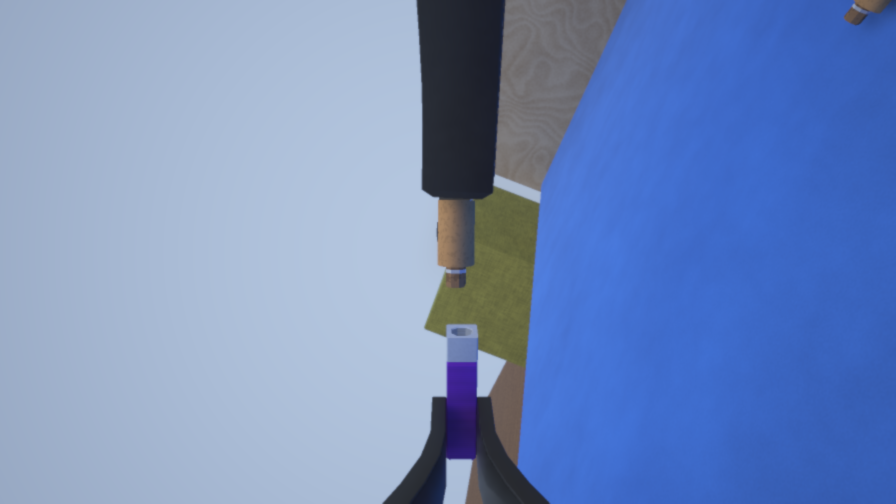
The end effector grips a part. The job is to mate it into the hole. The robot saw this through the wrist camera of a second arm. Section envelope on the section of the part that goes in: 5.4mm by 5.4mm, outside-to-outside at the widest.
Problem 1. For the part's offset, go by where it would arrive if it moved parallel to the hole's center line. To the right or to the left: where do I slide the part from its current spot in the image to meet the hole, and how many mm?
To the right, 2 mm
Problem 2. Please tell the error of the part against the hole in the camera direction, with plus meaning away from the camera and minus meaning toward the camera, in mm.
+2 mm
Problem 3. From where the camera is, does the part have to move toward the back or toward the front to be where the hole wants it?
front
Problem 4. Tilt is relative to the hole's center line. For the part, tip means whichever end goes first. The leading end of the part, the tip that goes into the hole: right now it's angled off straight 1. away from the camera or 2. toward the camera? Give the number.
2
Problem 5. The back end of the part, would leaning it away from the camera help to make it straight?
No
